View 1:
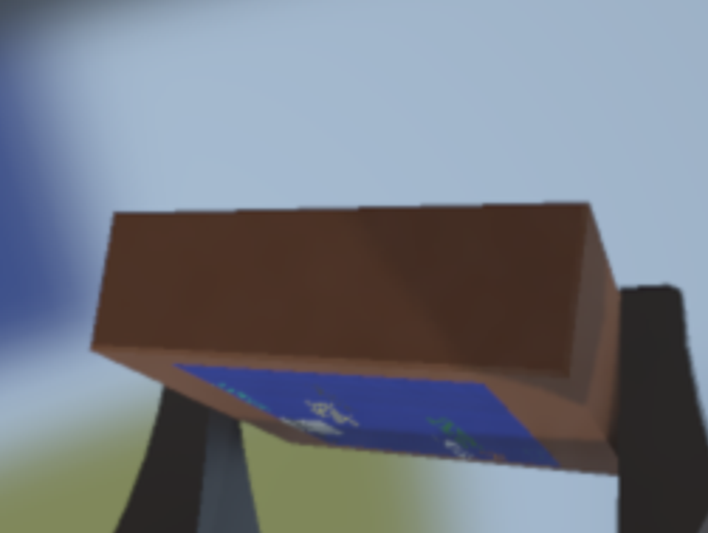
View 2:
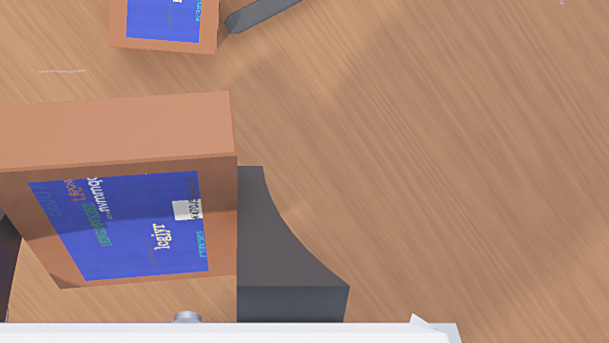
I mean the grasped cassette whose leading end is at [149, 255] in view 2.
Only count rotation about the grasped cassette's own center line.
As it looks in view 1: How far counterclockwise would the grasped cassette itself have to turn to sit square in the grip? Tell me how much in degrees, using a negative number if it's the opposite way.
+5
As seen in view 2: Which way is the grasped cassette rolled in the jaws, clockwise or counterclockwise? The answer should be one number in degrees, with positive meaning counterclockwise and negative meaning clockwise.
+5
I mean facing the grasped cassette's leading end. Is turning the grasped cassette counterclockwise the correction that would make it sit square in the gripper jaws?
Yes
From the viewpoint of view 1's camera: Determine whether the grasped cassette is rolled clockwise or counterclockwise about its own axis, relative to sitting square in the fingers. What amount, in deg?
5° clockwise
